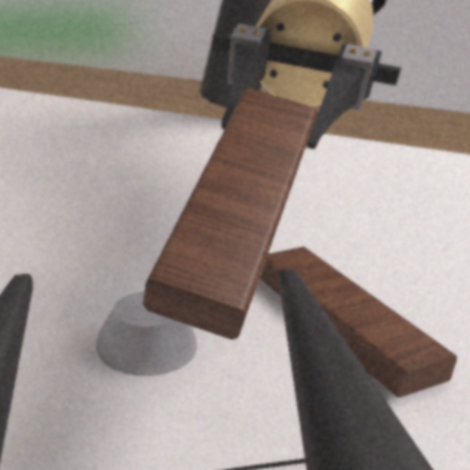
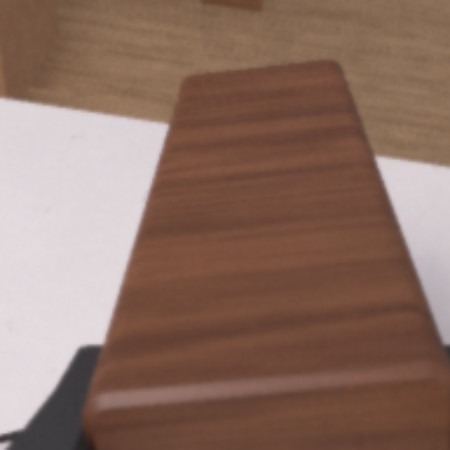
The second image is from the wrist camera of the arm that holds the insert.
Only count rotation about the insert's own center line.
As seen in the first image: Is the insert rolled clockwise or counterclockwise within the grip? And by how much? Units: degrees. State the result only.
Clockwise, 5.8°
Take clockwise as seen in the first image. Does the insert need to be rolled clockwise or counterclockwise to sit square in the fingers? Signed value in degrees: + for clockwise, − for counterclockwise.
-5.8
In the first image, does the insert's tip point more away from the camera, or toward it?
Toward
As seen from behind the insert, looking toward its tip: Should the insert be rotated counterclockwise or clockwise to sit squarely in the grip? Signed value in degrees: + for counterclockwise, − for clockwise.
-5.8
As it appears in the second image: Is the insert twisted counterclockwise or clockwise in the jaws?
Counterclockwise
